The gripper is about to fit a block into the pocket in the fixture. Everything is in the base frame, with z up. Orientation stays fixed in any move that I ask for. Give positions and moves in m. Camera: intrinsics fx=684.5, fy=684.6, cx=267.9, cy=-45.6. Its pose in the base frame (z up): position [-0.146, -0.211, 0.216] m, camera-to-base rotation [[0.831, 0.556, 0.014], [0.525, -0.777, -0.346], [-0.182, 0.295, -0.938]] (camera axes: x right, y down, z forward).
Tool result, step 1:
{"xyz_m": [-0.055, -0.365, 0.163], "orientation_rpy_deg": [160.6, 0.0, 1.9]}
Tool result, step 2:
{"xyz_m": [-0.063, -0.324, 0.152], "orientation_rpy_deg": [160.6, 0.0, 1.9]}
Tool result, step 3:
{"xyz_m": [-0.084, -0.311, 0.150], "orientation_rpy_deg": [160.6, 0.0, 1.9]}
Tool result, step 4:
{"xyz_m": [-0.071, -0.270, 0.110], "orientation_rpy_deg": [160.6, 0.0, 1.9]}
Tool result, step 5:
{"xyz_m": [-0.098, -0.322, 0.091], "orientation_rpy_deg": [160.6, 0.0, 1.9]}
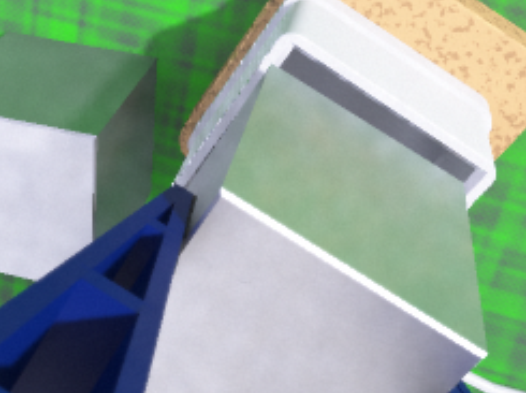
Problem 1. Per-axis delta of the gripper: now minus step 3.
[-0.014, -0.011, -0.059]
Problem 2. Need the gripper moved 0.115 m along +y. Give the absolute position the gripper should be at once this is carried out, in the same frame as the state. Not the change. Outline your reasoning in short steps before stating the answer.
Now at [-0.098, -0.322, 0.091]
Move by [0.000, 0.115, 0.000]
x: -0.098 + 0.000 = -0.098
y: -0.322 + 0.115 = -0.207
z: 0.091 + 0.000 = 0.091
Final answer: [-0.098, -0.207, 0.091]
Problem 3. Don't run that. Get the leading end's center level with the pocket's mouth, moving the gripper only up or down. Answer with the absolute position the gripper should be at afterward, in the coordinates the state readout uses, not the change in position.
[-0.098, -0.322, 0.084]
